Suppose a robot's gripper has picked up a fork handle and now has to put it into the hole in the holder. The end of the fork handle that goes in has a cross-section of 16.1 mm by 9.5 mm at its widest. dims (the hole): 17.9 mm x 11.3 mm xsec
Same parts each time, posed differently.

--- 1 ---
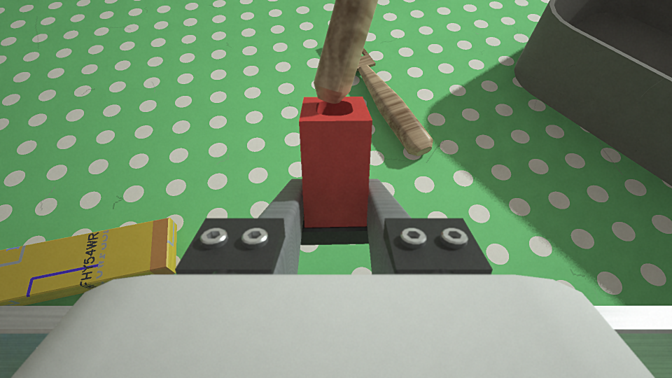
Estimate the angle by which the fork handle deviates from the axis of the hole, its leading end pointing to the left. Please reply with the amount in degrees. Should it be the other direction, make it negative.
17
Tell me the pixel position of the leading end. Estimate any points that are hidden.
(328, 100)
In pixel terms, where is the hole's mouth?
(334, 107)
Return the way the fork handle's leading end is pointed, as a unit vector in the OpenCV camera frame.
[-0.29, 0.88, 0.37]

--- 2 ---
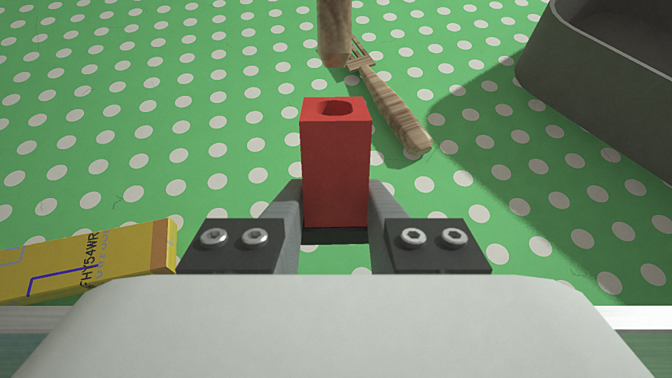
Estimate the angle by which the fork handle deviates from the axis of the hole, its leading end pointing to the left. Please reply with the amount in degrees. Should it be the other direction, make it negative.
0
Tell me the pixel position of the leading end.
(334, 67)
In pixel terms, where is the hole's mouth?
(334, 107)
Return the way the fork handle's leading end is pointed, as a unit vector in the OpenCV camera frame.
[0.01, 0.93, 0.37]

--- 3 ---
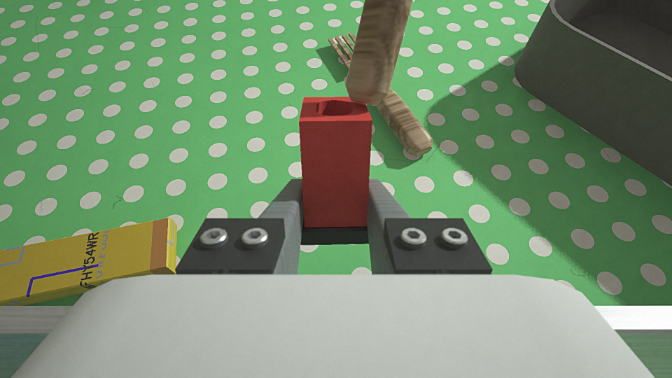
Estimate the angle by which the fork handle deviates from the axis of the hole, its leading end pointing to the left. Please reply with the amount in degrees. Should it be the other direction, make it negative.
13
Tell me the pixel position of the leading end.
(362, 102)
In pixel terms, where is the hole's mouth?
(334, 107)
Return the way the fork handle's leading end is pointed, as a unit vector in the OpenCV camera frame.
[-0.23, 0.95, 0.23]

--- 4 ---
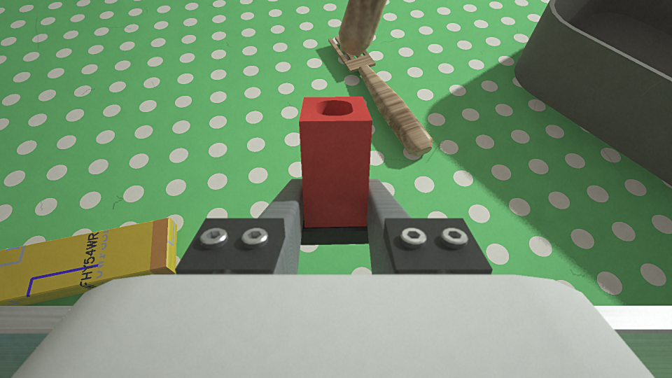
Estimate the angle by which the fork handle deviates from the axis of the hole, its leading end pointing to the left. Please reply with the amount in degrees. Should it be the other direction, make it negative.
19
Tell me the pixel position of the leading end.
(350, 52)
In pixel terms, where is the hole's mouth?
(334, 107)
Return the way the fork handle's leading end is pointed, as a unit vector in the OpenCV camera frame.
[-0.32, 0.83, 0.45]

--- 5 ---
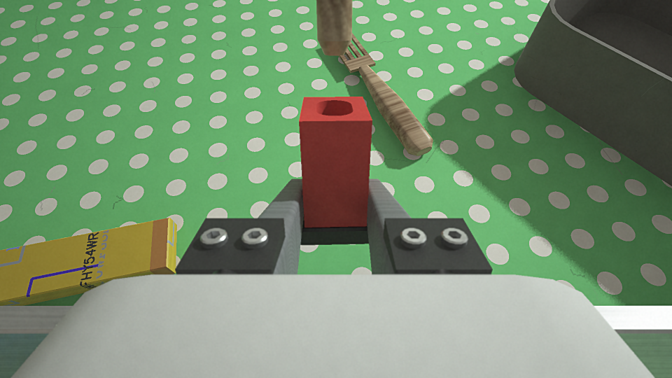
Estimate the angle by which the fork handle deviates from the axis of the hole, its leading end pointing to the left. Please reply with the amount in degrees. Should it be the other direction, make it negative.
0
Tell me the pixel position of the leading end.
(334, 53)
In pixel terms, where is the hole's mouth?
(334, 107)
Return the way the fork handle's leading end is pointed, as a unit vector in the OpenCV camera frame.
[0.00, 0.87, 0.49]

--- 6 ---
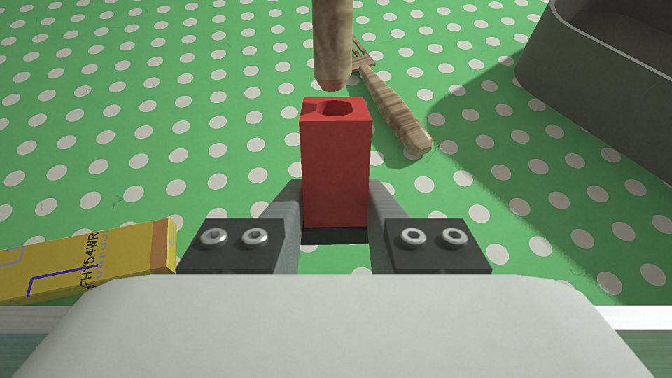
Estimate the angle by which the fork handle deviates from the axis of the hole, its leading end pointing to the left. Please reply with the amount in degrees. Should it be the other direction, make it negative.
0
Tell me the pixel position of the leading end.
(333, 88)
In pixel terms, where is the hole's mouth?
(334, 107)
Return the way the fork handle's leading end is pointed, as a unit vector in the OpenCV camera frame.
[0.00, 0.87, 0.49]

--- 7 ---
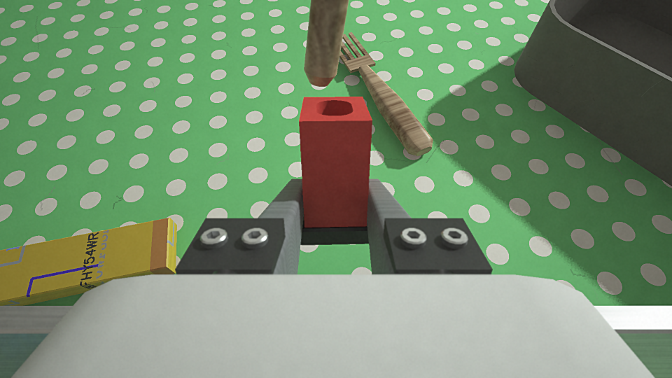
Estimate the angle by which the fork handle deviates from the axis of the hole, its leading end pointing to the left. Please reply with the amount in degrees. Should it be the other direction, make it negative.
9
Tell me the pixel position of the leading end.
(319, 80)
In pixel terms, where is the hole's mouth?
(334, 107)
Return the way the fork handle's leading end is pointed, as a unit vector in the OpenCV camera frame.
[-0.16, 0.77, 0.62]
